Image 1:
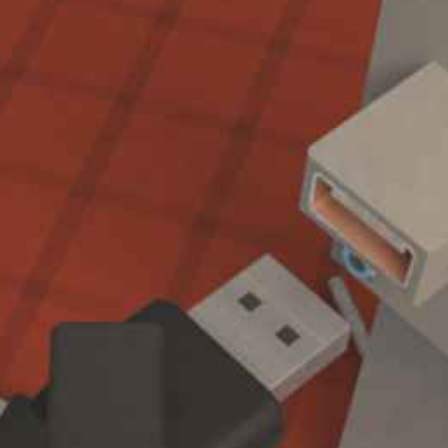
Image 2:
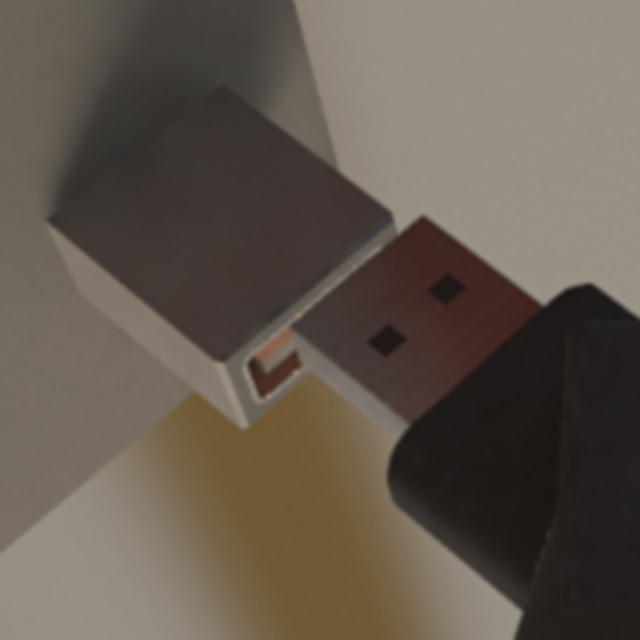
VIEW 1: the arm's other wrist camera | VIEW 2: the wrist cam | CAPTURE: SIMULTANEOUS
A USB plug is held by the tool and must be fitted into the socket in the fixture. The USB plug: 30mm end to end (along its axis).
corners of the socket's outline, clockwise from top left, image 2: [244, 361], [381, 246], [392, 289], [260, 402]
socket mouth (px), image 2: [320, 324]
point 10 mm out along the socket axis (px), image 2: [421, 404]
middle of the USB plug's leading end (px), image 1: [307, 300]
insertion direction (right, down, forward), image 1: [0.75, -0.56, 0.34]
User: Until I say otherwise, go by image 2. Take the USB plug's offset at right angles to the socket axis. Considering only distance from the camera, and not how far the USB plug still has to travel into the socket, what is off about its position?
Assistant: It is too close to the camera
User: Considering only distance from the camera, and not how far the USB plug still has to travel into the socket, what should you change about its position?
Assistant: Move it farther from the camera
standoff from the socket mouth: 5.0 mm
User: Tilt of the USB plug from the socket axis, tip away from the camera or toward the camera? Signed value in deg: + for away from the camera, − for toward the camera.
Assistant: 0
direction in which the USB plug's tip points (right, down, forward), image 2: [-0.75, -0.57, 0.34]
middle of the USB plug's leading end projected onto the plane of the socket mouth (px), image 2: [309, 246]
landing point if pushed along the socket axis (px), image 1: [342, 274]
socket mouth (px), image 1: [360, 229]
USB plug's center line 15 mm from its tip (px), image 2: [525, 415]
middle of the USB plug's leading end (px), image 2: [361, 286]
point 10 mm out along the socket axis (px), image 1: [286, 284]
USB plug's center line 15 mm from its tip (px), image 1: [197, 384]
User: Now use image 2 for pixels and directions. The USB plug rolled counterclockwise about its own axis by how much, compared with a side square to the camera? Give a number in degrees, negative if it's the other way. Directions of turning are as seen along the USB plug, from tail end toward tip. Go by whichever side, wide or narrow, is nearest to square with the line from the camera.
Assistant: -21
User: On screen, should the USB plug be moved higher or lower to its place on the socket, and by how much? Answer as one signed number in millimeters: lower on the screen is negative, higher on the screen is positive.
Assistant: -3.7 mm
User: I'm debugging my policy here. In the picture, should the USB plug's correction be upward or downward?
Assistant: Downward
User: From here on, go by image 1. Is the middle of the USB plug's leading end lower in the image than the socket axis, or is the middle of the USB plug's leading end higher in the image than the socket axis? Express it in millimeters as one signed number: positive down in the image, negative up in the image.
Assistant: 2.5
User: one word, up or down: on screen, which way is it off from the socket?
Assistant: down
